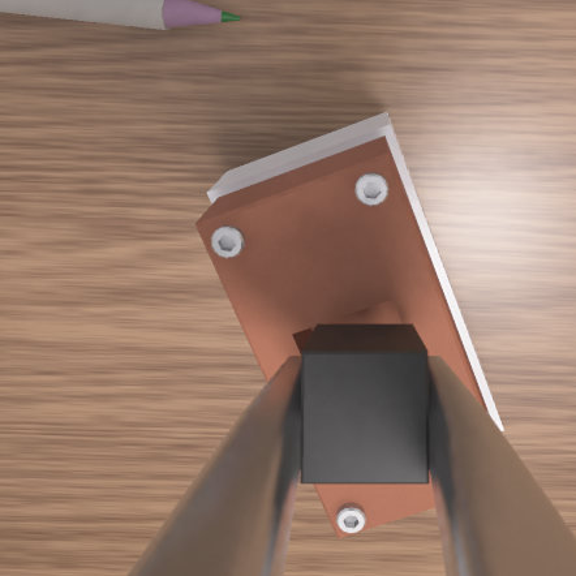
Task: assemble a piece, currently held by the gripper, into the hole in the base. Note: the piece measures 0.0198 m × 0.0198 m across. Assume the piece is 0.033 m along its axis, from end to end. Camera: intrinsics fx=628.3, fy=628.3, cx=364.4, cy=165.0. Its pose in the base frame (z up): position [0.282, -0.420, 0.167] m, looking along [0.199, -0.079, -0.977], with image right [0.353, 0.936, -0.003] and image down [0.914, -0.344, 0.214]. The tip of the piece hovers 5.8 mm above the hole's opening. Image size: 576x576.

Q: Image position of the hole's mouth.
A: x=361, y=362

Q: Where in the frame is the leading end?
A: x=364, y=372

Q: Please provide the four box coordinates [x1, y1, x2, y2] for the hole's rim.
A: [291, 299, 428, 423]

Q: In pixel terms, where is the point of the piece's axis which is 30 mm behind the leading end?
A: x=364, y=412

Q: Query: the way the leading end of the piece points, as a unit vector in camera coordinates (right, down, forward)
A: [0.00, 0.12, 0.99]

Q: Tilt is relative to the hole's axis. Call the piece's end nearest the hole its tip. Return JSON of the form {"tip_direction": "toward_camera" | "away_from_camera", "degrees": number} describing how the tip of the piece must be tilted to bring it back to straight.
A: {"tip_direction": "toward_camera", "degrees": 19}

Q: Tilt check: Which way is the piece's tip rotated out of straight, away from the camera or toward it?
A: The tip is rotated 19° away from the camera.

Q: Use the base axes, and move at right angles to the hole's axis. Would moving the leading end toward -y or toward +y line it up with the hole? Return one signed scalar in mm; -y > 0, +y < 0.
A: +1.1

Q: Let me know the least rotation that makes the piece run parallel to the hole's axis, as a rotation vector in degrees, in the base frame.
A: [7, 18, 0]

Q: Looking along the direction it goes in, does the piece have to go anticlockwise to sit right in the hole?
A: Yes

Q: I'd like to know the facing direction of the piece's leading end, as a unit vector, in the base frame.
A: [0.31, -0.12, -0.94]

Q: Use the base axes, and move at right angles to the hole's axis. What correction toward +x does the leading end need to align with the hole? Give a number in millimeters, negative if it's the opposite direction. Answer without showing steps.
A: +0.7

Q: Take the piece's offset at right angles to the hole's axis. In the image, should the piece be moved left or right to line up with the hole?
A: Left

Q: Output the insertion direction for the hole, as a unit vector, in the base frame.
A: [0.00, 0.00, -1.00]
